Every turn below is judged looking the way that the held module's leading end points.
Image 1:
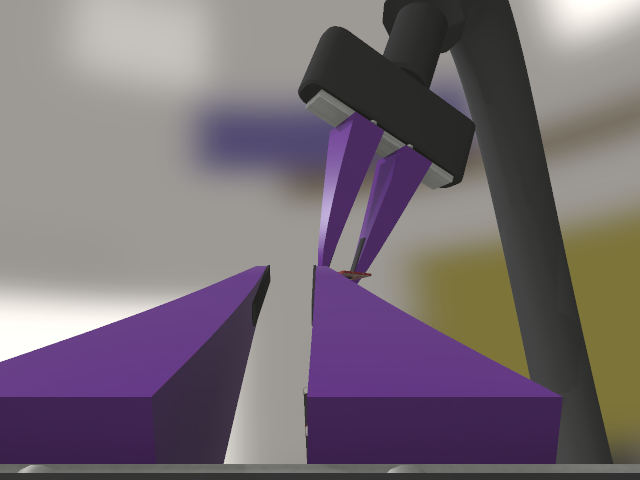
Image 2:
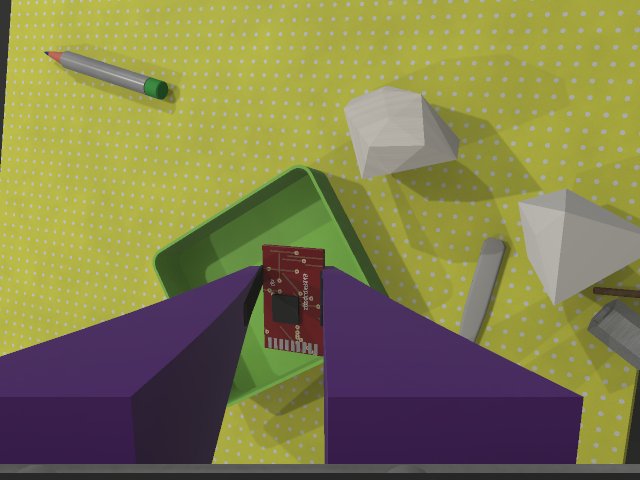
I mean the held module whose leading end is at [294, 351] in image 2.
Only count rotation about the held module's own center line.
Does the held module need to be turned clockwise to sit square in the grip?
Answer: No
